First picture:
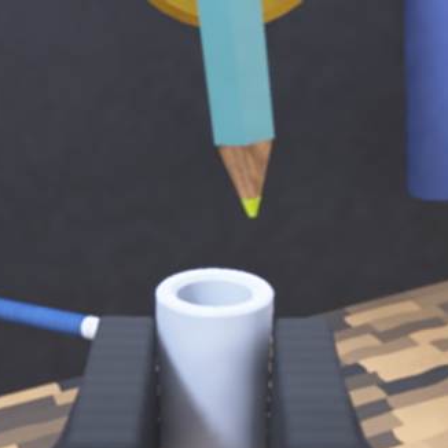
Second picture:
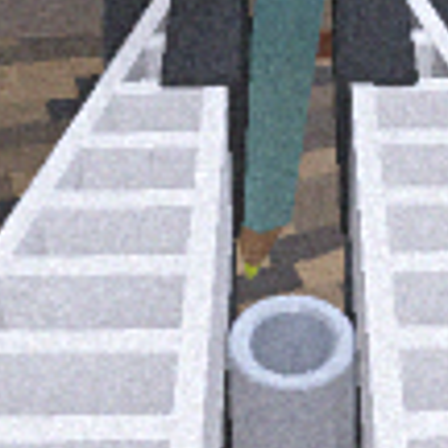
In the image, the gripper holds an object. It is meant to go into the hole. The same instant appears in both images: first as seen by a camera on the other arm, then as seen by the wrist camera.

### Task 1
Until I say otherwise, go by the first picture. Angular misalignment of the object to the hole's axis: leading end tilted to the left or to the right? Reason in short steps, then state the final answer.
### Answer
Leading end at [252, 215]
20 mm back along its center line: [235, 58]
If it were straight, that would be at [257, 57]
The difference has a component of 21.8 px to the left
At about 8.25 px/mm, that's 21.8 / 8.25 = 2.6 mm
Its rear end leans asin(2.6 / 20) = 7° that way, so its leading end points to the right
Answer: Right
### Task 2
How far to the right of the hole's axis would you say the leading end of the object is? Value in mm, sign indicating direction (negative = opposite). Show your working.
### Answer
Leading end at [252, 215], hole at [214, 289]
Gap along the axis ≈ 10.5 mm
Pushed straight in, it lands at [250, 289]
Its miss has a component of 35.6 px to the right
Scale that way ≈ 7.36 px/mm
Offset = 35.6 / 7.36 = 4.8 mm
Answer: 4.8
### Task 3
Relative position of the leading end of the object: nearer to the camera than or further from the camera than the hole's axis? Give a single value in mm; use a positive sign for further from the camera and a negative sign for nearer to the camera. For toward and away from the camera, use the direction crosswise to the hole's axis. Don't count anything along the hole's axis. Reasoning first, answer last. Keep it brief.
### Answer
The first picture: leading end at [252, 215], hole at [214, 289]
The second picture: leading end at [250, 275], hole at [291, 338]
Let g be the gap along the axis, d the offset away from the first picture's camera, and s the offset to the right in the first picture
s ≈ 4.8 mm
In the first picture it looks 9.7 mm out along the axis: 0.92 g + 0.38 d - 0.01 s = 9.7
In the second picture it looks 7.3 mm out along the axis: 0.71 g - 0.7 d + 0.01 s = 7.3
Solving: g = 10.5 mm, d = 0.3 mm
Answer: 0.3
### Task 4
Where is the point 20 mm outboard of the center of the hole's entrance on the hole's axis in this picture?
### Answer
[216, 142]
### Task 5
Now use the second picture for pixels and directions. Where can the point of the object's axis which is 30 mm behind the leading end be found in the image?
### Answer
[278, 71]
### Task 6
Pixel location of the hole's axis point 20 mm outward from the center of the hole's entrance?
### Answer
[289, 210]
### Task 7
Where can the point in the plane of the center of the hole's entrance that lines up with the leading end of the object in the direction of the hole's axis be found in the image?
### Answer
[252, 340]
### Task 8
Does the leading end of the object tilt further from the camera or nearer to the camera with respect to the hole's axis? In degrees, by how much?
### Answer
Further, 1 deg
